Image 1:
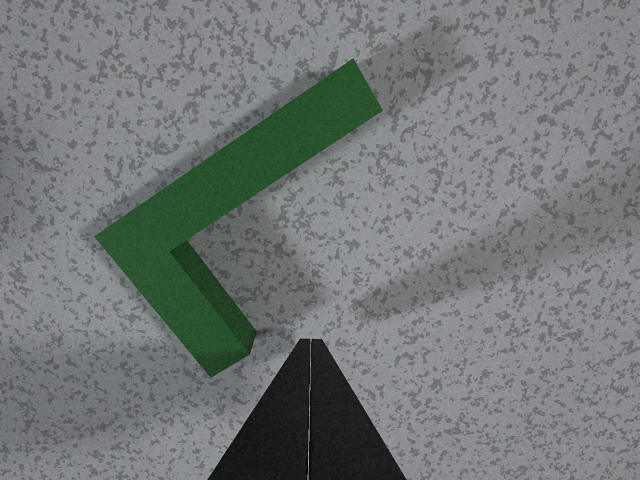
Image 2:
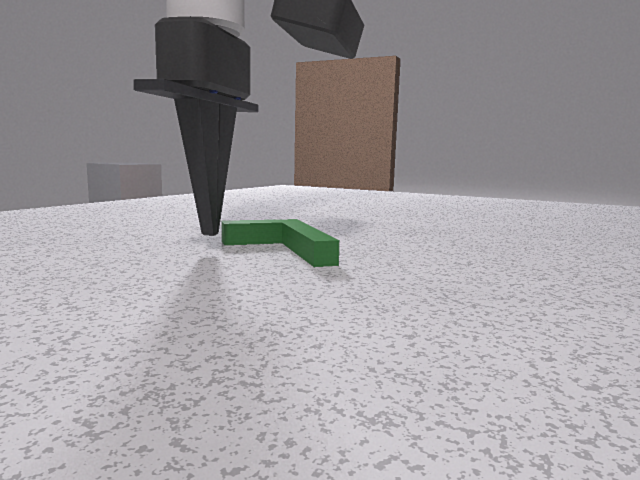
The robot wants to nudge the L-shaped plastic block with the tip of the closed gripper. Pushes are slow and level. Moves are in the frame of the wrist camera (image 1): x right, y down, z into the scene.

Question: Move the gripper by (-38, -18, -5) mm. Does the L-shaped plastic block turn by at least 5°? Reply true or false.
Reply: true

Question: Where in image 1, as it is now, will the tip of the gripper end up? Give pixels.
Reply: (199, 300)

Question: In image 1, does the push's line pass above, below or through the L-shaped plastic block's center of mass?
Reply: Below it

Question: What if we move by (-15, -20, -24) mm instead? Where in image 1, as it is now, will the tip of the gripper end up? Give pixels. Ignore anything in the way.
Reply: (259, 304)

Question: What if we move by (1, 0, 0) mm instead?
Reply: (314, 348)

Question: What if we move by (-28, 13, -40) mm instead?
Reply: (194, 446)
